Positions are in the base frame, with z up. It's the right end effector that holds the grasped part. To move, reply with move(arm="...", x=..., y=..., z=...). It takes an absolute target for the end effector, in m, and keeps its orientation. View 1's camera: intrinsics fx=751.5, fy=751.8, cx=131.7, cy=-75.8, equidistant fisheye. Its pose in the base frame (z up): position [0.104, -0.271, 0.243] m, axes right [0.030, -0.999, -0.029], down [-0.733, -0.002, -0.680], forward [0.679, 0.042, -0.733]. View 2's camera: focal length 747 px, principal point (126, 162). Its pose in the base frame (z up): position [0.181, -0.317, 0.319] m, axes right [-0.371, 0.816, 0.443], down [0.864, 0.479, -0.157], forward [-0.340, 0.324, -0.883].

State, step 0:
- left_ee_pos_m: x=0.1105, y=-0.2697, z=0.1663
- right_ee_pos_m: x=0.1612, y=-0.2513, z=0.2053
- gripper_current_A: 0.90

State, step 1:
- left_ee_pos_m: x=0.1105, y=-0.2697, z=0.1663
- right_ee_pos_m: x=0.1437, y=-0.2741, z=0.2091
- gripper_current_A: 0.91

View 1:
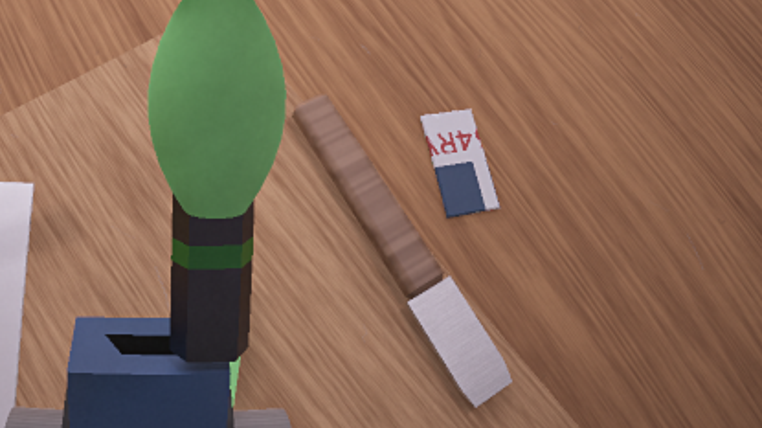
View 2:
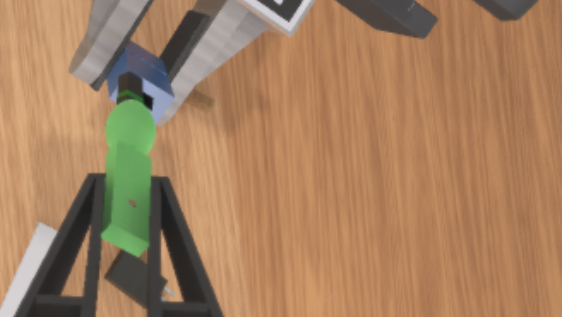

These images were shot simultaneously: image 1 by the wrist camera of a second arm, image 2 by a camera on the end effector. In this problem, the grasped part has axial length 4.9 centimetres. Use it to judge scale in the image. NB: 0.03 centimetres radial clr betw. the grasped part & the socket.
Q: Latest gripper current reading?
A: 0.91 A
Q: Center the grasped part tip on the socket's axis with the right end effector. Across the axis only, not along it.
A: move(arm="right", x=0.1458, y=-0.2697, z=0.2072)
